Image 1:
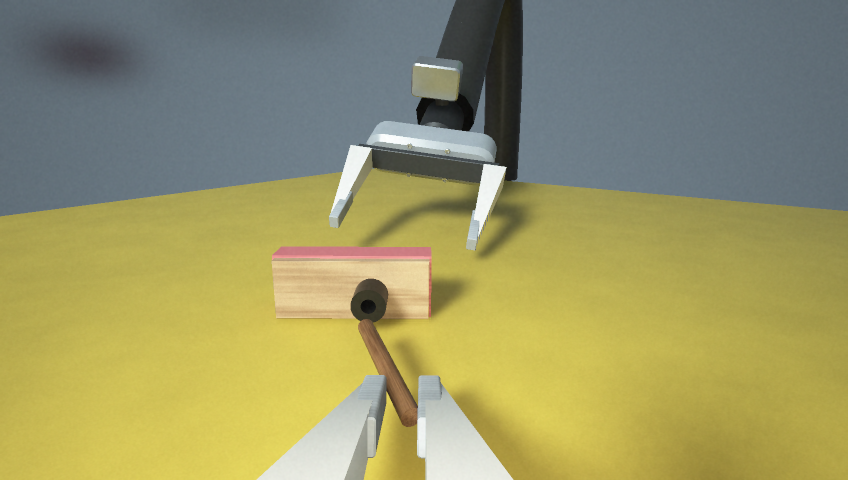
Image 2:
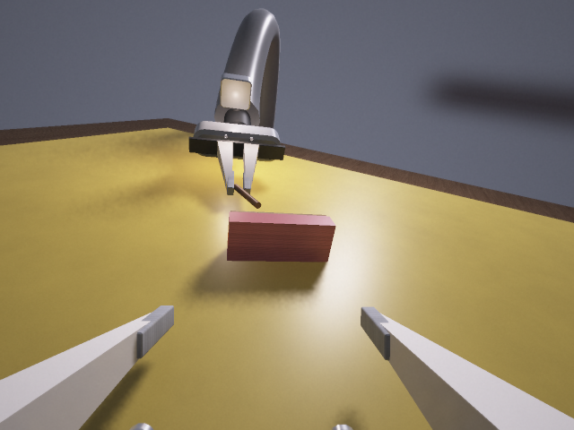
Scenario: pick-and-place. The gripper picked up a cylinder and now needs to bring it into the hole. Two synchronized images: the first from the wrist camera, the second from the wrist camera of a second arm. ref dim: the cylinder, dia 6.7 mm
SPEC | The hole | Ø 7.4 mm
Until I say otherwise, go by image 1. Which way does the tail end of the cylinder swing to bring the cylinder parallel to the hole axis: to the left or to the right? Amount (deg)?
19 deg left
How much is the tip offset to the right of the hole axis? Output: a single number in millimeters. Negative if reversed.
+1.1
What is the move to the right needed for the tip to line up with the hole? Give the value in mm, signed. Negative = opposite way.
-1.1
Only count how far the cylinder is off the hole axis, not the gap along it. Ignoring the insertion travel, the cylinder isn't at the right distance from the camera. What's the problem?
It's too close to the camera.
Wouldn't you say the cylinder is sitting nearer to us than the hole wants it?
Yes
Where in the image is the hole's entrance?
(368, 306)
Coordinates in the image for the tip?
(365, 326)
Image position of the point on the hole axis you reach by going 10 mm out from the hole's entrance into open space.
(365, 315)
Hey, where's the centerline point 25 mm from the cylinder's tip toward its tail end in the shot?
(380, 356)
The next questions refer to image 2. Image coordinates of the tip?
(258, 205)
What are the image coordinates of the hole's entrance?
(263, 222)
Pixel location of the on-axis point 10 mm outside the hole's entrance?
(262, 217)
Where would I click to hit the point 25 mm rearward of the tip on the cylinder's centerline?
(248, 197)
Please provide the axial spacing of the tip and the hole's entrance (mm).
29.2
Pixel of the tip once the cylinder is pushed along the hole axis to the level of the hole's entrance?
(261, 218)
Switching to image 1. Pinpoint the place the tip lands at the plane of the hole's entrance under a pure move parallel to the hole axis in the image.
(372, 299)
